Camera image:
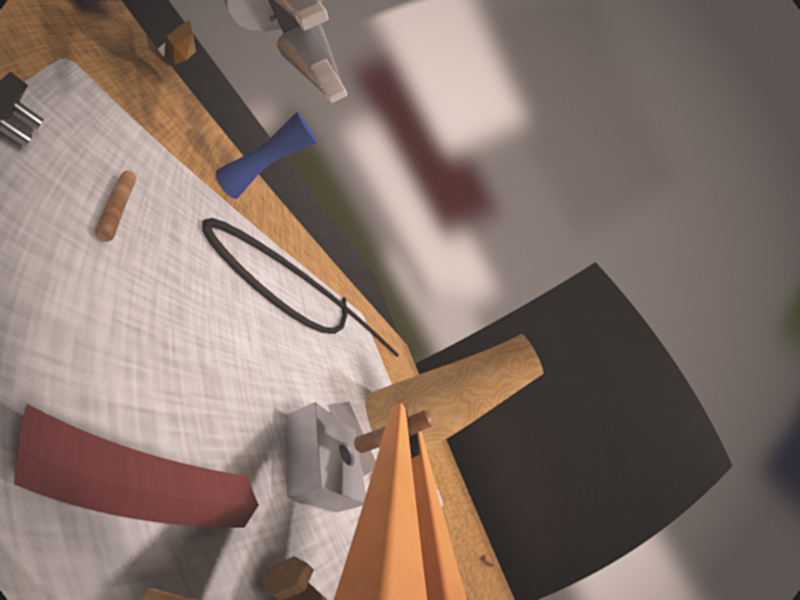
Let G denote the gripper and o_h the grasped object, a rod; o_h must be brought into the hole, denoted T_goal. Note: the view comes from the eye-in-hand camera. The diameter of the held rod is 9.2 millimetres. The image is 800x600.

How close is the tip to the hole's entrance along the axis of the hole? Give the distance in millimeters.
7.2 mm
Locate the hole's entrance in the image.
x=346, y=454
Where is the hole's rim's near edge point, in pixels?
x=341, y=455
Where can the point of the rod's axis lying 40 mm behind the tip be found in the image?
x=430, y=417
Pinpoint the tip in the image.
x=356, y=446
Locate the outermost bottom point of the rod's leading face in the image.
x=358, y=451
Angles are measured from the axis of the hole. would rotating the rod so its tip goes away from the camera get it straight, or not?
yes
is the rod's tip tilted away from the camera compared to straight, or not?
no
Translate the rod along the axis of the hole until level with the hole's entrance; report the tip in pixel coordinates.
x=344, y=450
